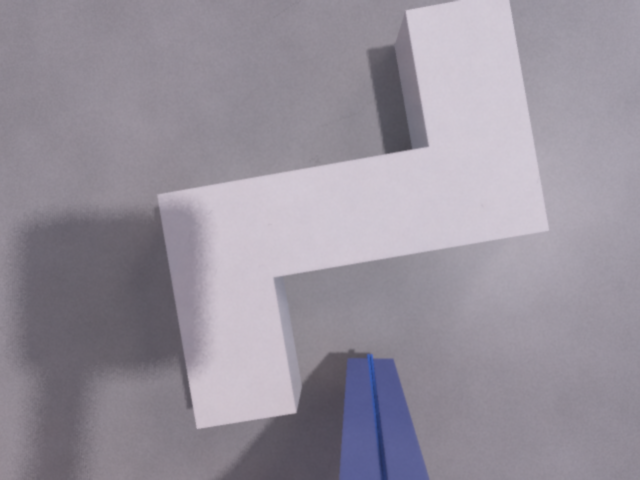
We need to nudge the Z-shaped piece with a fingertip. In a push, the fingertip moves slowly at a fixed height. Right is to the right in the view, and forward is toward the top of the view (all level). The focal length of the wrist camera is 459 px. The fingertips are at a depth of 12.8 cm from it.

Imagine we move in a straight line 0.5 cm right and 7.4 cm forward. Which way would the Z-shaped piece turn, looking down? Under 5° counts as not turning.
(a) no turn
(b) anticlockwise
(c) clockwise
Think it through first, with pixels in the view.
The push goes from (368, 375) to (385, 107).
In the view, it goes mostly up.
The center of mass is at (349, 214).
The push's line passes right of the center of mass.
Pushing up, right of the center of mass, turns it counterclockwise.
Answer: b

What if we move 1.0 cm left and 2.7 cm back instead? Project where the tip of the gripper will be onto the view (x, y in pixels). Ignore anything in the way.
(334, 471)

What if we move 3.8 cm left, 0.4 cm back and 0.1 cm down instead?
(235, 386)
